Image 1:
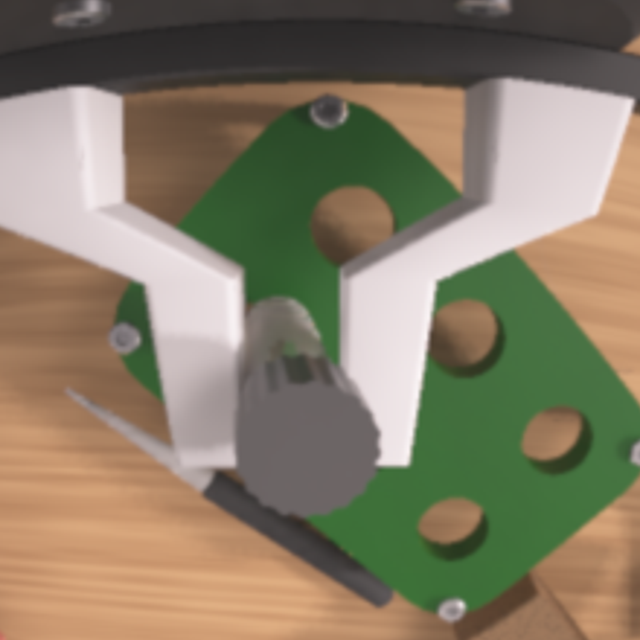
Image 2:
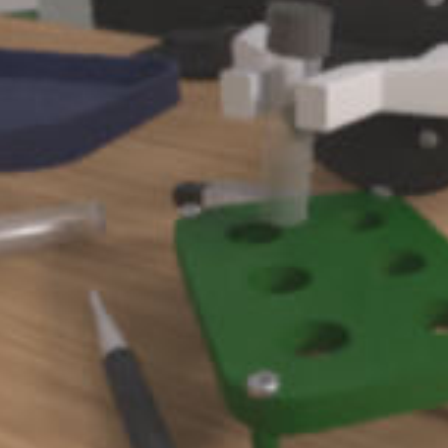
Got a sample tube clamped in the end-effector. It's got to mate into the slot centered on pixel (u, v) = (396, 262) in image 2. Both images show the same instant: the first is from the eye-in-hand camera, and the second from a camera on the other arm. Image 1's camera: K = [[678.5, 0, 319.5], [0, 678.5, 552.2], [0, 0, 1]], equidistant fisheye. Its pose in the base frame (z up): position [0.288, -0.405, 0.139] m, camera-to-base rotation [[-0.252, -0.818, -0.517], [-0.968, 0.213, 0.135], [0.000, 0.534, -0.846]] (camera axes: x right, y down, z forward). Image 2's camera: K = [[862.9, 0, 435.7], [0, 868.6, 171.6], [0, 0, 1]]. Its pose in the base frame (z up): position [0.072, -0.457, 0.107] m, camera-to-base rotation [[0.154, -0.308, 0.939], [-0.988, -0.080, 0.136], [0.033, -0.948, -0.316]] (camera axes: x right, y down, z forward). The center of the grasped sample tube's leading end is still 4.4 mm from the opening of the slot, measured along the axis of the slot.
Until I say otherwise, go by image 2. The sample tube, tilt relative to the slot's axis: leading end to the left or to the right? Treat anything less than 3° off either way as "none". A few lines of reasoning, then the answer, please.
Leading end at (282, 216)
50 mm back along its center line: (299, 17)
If it were straight, that would be at (277, 14)
The difference has a component of 22.5 px to the right
At about 4.4 px/mm, that's 22.5 / 4.4 = 5.1 mm
Its tail end leans asin(5.1 / 50) = 6° that way, so its leading end points to the left
So: left

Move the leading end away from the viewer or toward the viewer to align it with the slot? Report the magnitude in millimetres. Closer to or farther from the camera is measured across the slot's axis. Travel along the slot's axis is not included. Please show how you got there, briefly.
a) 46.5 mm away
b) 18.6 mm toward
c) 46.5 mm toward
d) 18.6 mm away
Image 2: leading end at (282, 216), slot at (396, 262)
Image 1: leading end at (276, 328), slot at (465, 339)
Let g be the gap along the axis, d the offset away from image 2's camera, and s the offset to the right in image 2
s ≈ -27.3 mm
In image 2 it looks 10.8 mm out along the axis: 0.91 g + 0.41 d + 0.03 s = 10.8
In image 1 it looks -21.1 mm out along the axis: 0.32 g - 0.93 d + 0.19 s = -21.1
Solving: g = 4.4 mm, d = 18.6 mm
So: b

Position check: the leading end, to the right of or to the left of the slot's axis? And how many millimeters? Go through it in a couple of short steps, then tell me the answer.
Leading end at (282, 216), slot at (396, 262)
Gap along the axis ≈ 4.4 mm
Pushed straight in, it lands at (282, 233)
Its miss has a component of 113.1 px to the left
Scale that way ≈ 4.14 px/mm
Offset = 113.1 / 4.14 = 27.3 mm
So: left, 27.3 mm

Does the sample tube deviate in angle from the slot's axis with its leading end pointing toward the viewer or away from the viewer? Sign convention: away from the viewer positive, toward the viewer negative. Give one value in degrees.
3

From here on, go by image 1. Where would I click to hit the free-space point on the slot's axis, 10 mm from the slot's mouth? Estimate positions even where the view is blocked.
(477, 355)

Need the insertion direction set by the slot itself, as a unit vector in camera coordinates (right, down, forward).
[0.00, -0.53, 0.85]

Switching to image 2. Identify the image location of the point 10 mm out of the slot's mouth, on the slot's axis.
(397, 222)

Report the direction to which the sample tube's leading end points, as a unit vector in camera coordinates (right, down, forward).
[-0.14, 0.92, 0.36]

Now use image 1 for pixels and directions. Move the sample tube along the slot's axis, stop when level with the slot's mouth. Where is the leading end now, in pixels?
(278, 323)
